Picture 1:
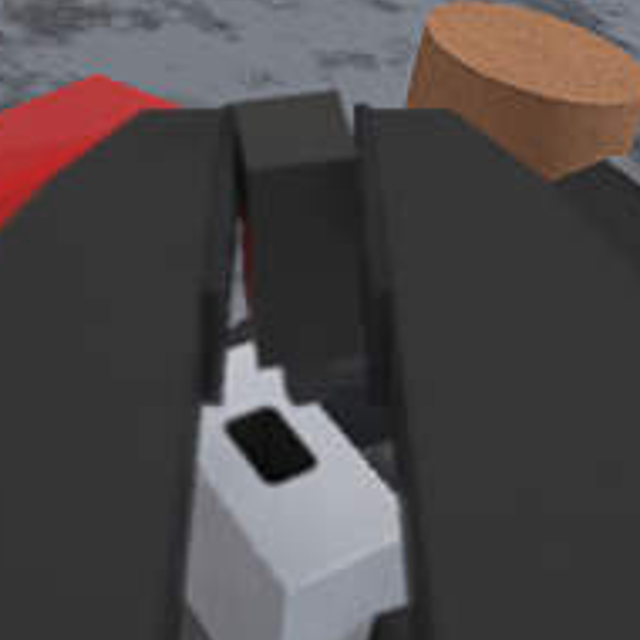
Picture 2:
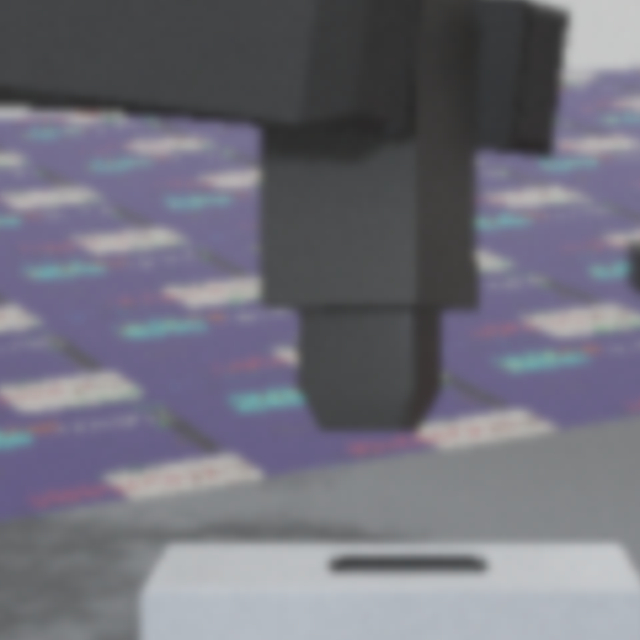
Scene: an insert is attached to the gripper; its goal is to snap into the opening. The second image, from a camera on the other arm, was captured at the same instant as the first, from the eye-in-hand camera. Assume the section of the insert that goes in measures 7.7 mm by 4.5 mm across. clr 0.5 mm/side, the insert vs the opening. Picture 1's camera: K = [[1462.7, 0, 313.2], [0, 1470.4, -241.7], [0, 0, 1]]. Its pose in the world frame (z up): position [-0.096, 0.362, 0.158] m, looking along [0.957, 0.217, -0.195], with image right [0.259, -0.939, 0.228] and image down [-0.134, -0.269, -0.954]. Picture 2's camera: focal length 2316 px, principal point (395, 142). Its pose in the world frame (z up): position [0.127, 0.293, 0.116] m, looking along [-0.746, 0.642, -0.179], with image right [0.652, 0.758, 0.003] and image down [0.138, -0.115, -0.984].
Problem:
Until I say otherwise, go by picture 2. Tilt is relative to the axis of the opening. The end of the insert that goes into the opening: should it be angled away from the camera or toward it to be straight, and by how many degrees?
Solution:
Away from the camera, 7.1°
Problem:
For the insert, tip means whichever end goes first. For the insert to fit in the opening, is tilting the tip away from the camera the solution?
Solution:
Yes
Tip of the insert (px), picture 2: (370, 432)
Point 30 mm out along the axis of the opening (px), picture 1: (292, 172)
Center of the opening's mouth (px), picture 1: (270, 444)
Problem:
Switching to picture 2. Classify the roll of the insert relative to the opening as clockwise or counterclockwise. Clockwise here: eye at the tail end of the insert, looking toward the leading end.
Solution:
Clockwise
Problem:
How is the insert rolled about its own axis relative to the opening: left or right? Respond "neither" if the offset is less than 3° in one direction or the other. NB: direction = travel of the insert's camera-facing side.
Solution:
Left
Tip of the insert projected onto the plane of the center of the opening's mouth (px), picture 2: (370, 569)
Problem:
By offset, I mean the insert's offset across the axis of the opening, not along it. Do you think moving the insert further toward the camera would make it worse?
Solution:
Yes
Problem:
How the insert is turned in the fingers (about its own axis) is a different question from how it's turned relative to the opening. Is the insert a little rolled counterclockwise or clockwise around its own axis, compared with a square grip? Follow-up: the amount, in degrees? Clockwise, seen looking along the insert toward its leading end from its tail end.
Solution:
Counterclockwise, 8.9°
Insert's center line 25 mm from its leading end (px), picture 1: (295, 161)
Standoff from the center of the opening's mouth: 8.0 mm
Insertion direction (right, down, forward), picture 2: [0.00, 1.00, 0.00]
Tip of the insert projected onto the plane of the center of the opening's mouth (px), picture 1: (297, 453)
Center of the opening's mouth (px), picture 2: (408, 564)
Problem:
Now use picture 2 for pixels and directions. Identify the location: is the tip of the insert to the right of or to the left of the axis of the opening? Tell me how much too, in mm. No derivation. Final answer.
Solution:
Left, 2.2 mm
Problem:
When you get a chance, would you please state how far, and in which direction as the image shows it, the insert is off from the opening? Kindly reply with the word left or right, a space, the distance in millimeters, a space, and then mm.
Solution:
left 2.2 mm
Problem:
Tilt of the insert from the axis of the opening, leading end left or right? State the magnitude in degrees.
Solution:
Left, 0.1°
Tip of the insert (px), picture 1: (304, 384)
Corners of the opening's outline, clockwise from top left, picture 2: (334, 556), (481, 556), (484, 573), (332, 573)
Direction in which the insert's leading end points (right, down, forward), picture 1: [0.03, 0.93, 0.36]
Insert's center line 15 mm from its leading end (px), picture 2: (370, 177)
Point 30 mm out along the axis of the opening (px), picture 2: (408, 56)
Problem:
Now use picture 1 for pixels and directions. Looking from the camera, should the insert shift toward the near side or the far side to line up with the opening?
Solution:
Far side
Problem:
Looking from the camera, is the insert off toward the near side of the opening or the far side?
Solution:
Near side
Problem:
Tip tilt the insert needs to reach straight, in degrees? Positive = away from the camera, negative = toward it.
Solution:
-4.1°
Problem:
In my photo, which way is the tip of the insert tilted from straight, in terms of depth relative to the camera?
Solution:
Away from the camera
